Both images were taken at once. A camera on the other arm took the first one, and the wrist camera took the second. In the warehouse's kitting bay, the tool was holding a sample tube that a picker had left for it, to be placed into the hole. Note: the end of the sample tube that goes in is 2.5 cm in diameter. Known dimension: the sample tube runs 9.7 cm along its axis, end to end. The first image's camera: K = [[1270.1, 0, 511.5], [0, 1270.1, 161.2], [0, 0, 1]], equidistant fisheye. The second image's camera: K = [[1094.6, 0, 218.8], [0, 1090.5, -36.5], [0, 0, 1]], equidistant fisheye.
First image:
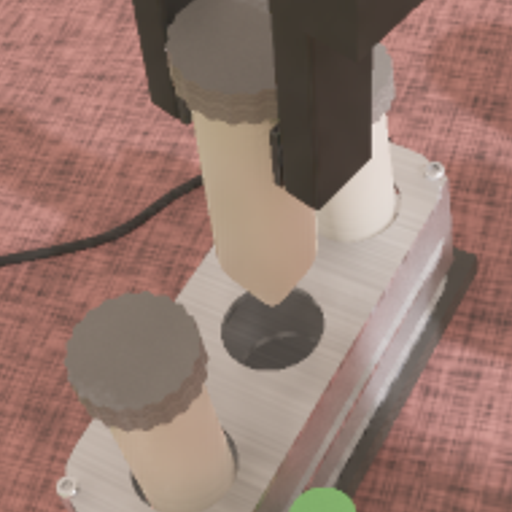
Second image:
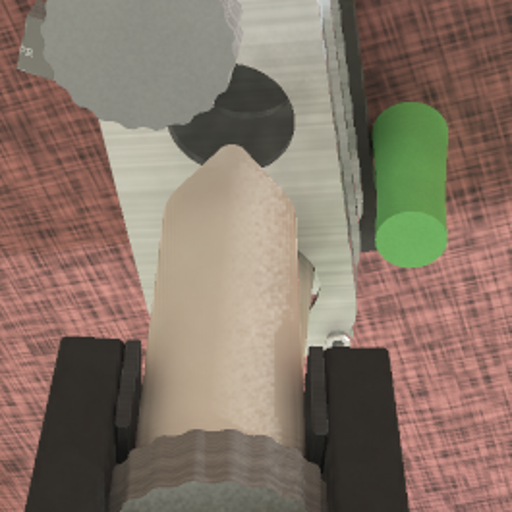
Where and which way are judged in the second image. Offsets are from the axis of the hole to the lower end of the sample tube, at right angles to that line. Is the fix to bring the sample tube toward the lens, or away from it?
Away from the lens, 1.3 mm.

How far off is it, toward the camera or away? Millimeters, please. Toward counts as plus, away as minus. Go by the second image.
+1.3 mm

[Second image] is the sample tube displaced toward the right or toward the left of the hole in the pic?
toward the right

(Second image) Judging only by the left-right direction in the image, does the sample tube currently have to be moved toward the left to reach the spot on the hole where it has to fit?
Yes

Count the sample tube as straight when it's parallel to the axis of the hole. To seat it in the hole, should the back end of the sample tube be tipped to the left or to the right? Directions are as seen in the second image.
left
